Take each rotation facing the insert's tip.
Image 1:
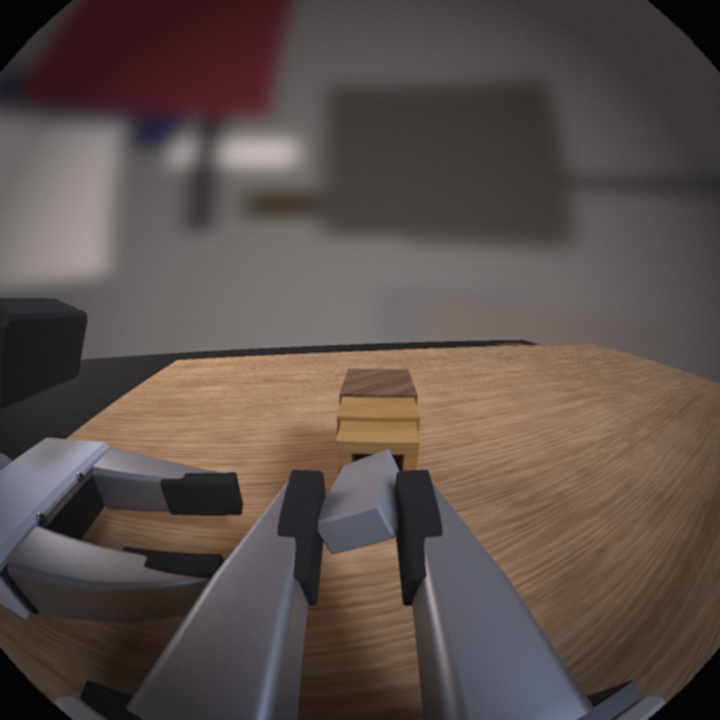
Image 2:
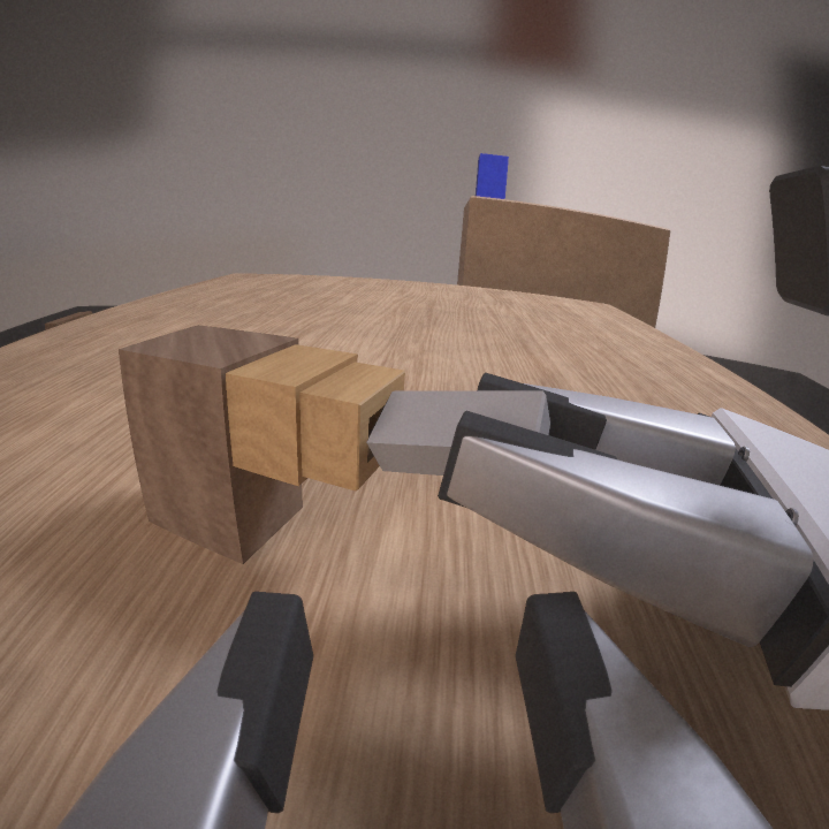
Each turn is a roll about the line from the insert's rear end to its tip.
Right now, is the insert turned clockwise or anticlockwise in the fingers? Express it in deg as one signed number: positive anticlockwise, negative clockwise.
-25
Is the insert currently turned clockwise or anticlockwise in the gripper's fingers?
clockwise
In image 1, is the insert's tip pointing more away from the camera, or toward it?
away
